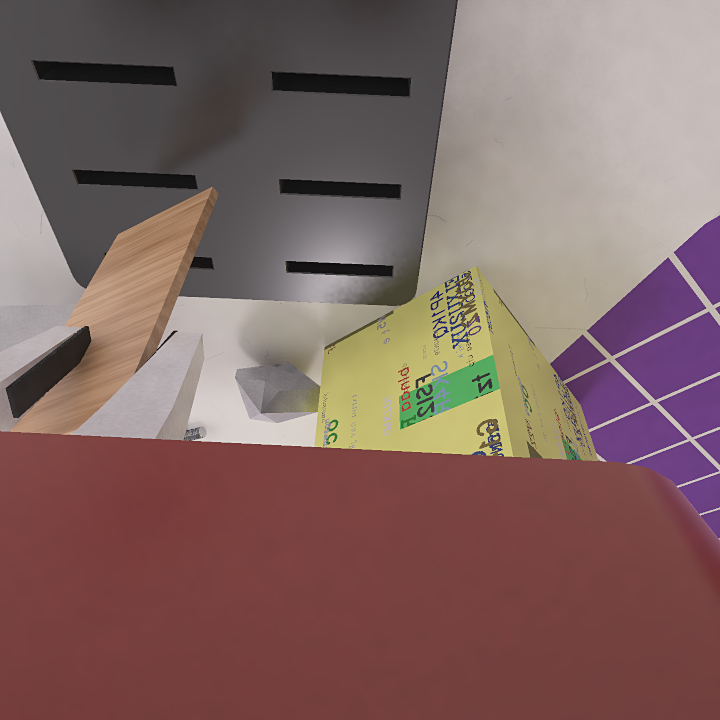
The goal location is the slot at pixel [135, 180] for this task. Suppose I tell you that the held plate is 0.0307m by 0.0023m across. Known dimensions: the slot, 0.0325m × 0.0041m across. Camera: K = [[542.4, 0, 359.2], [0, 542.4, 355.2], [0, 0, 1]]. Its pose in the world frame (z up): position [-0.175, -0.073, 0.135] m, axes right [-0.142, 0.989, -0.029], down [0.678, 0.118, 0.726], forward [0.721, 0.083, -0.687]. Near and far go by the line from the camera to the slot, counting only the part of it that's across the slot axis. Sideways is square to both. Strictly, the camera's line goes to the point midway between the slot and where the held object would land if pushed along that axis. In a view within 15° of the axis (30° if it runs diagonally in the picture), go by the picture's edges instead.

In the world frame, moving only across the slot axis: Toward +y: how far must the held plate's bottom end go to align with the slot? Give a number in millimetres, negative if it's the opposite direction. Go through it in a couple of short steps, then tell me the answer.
Move to the right ≈ -10.3 mm, along [0.50, 0.87, 0.00]
Move away from the viewer ≈ 7.7 mm, along [0.87, -0.50, 0.00]
y: -10.3 × 0.87 + 7.7 × -0.5 = -12.8 mm
=> -12.8
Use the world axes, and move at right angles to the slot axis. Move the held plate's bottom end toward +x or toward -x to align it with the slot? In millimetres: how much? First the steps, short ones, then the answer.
Move to the right ≈ -10.3 mm, along [0.50, 0.87, 0.00]
Move away from the viewer ≈ 7.7 mm, along [0.87, -0.50, 0.00]
x: -10.3 × 0.5 + 7.7 × 0.87 = 1.5 mm
=> +x, 1.5 mm
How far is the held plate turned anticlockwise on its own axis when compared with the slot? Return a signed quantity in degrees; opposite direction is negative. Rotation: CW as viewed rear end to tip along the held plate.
29
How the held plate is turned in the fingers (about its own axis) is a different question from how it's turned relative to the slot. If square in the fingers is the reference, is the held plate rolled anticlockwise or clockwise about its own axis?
Anticlockwise
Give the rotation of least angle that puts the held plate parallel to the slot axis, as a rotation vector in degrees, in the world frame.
[0, 0, 0]
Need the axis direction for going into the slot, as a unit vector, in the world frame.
[0.00, 0.00, -1.00]
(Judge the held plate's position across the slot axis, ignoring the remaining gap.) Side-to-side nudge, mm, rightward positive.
-10.3 mm
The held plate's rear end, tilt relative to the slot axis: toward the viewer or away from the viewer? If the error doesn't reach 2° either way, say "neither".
neither
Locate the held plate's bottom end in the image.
(167, 214)
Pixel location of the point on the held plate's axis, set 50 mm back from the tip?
(94, 360)
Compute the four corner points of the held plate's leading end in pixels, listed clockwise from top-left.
(118, 233), (213, 186), (218, 193), (124, 240)
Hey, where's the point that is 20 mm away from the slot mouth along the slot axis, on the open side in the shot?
(110, 221)
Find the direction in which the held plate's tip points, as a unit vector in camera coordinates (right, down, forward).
[0.03, -0.73, 0.69]
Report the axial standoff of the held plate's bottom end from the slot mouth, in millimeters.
16.0 mm
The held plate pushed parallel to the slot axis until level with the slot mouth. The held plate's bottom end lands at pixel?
(183, 181)
